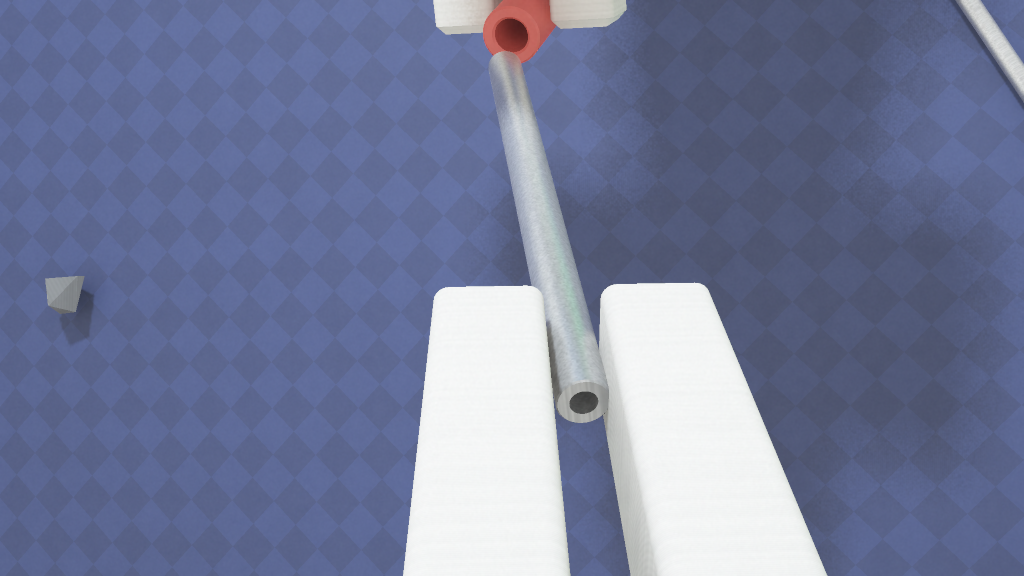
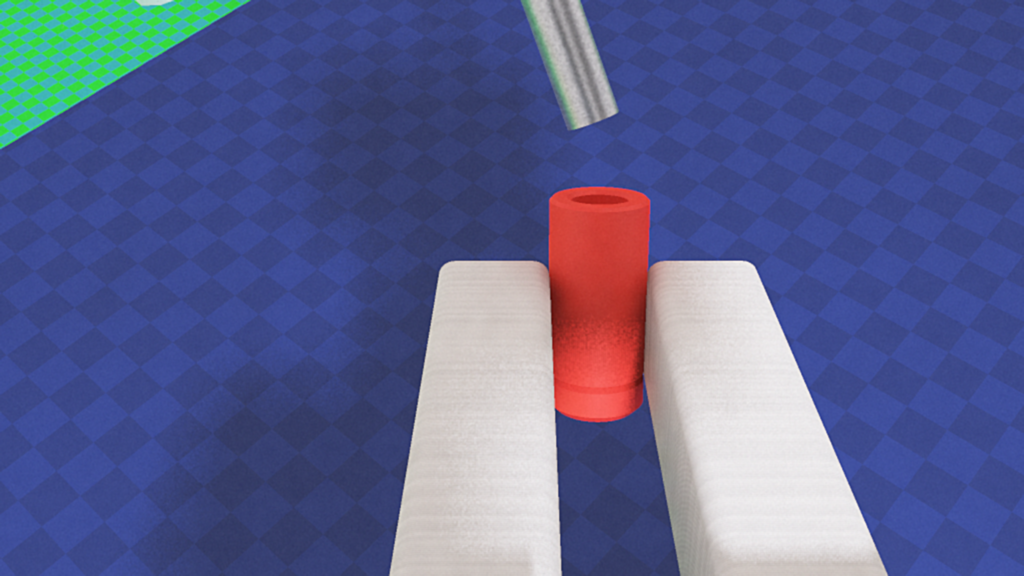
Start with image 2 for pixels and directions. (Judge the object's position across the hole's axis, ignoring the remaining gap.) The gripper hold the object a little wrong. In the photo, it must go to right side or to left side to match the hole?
Right side
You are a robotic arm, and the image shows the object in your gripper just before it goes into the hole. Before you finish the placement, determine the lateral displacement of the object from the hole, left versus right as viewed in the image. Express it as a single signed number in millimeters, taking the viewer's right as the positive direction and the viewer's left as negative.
-0.9 mm
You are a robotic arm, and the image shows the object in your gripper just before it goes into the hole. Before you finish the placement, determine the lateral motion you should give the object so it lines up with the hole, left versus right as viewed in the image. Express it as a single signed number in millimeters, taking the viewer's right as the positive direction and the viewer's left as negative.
+0.9 mm
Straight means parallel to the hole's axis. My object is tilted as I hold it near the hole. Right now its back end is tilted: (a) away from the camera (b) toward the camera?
a
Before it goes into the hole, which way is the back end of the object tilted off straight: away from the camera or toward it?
The back end is tilted 3° away from the camera.
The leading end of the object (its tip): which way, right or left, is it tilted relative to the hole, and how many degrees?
Right, 21°
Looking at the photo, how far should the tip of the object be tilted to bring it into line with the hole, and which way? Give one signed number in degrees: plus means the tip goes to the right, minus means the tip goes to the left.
-21°
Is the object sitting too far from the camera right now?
Yes
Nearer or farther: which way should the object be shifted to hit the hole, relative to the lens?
Nearer
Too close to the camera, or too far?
Too far.
